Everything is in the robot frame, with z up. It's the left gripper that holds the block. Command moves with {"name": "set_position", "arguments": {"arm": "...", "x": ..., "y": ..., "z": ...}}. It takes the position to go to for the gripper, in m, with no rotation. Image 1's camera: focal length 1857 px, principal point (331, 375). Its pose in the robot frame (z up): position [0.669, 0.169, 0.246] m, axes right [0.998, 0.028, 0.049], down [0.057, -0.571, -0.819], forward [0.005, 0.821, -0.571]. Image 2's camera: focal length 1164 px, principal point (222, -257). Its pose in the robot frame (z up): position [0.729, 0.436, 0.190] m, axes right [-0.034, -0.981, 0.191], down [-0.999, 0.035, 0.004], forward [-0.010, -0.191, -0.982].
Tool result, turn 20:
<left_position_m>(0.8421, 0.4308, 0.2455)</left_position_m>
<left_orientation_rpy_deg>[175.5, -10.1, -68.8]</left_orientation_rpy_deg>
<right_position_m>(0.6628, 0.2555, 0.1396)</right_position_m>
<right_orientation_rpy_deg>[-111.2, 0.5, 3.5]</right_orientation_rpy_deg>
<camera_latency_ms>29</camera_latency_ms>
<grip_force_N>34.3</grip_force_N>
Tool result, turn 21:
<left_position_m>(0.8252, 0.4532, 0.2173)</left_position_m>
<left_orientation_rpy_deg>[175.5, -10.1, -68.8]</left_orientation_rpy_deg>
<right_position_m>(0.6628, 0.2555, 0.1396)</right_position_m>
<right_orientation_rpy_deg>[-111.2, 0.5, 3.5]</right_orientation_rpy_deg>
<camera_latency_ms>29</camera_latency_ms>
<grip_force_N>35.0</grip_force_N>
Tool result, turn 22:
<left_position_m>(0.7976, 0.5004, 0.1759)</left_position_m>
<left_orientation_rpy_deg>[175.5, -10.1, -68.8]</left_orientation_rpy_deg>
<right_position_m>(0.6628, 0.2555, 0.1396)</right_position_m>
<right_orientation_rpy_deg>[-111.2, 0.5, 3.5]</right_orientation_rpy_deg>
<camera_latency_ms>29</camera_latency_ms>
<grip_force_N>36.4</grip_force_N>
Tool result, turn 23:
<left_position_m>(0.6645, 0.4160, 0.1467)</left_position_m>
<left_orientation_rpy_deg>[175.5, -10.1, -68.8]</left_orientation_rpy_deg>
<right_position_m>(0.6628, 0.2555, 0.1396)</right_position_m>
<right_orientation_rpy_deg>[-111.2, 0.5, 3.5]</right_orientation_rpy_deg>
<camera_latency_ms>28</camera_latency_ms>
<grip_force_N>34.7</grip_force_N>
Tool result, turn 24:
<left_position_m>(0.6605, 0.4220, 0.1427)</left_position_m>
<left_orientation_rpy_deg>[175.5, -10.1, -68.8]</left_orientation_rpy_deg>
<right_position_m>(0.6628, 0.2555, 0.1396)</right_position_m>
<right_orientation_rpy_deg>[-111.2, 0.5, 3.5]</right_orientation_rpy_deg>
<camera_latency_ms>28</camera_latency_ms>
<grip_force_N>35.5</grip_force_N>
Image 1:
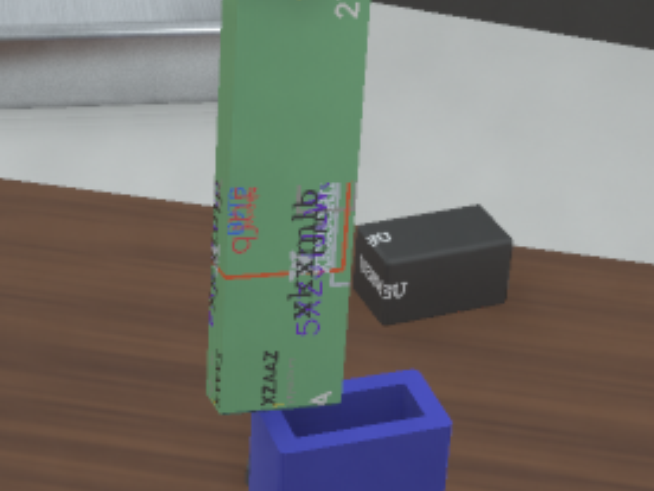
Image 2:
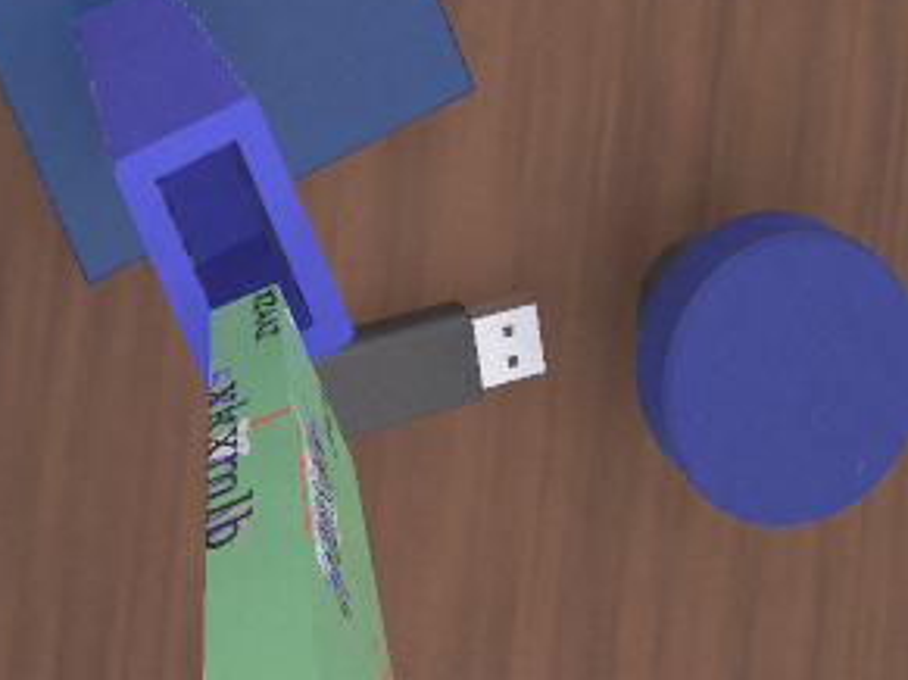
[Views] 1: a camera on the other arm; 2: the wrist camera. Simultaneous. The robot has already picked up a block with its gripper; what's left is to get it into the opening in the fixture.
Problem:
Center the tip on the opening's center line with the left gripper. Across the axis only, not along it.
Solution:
{"name": "set_position", "arguments": {"arm": "left", "x": 0.6731, "y": 0.4257, "z": 0.1427}}
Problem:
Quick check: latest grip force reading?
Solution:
35.5 N
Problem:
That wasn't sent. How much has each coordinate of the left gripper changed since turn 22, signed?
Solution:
(-0.1371, -0.0784, -0.0332)
